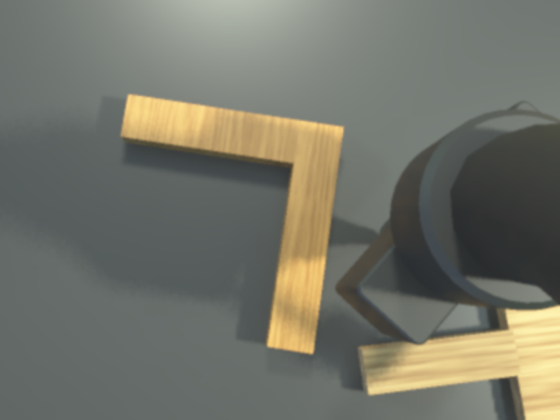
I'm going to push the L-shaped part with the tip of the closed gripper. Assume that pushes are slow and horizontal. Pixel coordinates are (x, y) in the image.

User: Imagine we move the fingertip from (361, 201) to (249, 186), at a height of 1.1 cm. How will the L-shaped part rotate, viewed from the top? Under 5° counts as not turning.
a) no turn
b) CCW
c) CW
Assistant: a
